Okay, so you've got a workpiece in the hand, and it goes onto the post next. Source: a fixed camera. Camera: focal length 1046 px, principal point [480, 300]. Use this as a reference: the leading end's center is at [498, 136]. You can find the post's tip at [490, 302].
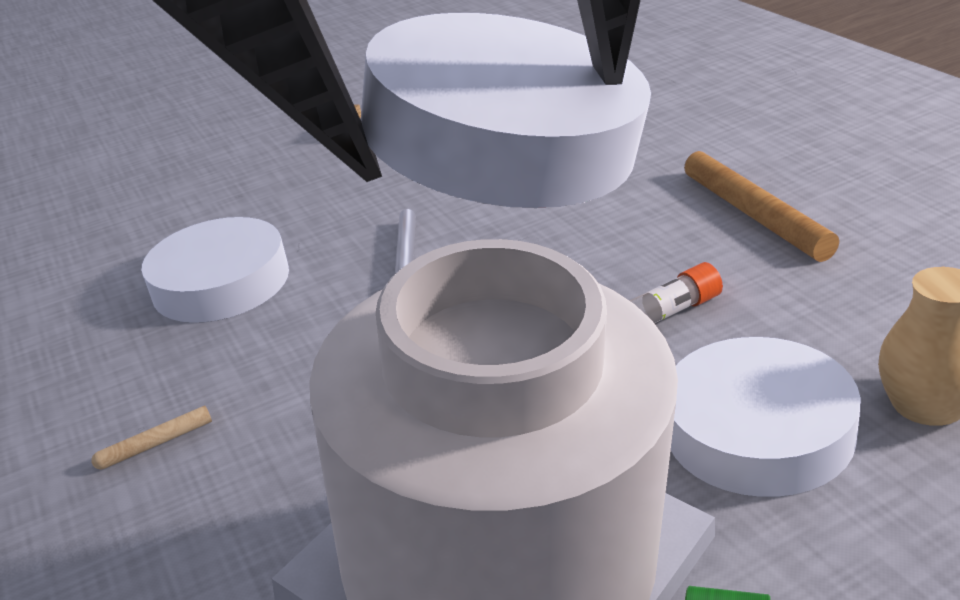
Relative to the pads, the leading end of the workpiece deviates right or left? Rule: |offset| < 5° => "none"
left
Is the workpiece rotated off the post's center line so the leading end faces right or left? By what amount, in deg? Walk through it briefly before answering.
Leading end at [498, 136]
10 mm back along its center line: [505, 94]
If it were straight, that would be at [497, 95]
The difference has a component of 7.7 px right
At about 4.64 px/mm, that's 7.7 / 4.64 = 1.7 mm
Its back end leans asin(1.7 / 10) = 10° that way, so its leading end points left
Final answer: 10° left
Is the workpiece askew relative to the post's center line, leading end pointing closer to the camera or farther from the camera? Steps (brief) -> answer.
If it were straight, the workpiece would be seen about 61° from end-on
It's seen about 63° from end-on
Its back end leans 63 - 61 = 2° farther from the camera, so its leading end points closer to the camera
Final answer: closer
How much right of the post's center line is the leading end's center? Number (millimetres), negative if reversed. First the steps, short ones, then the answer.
Leading end at [498, 136], post at [490, 302]
Gap along the axis ≈ 37.4 mm
Pushed straight on, it lands at [501, 272]
Its miss has a component of 11.3 px right
Scale that way ≈ 4.19 px/mm
Offset = 11.3 / 4.19 = 2.7 mm
Final answer: 2.7
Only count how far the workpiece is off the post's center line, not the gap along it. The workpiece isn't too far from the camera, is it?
Yes, it is.
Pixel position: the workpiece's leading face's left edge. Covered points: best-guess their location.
[361, 119]
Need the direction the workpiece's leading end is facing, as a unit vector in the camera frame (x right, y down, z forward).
[-0.14, 0.80, 0.58]
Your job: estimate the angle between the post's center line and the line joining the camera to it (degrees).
52
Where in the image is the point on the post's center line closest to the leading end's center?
[486, 163]
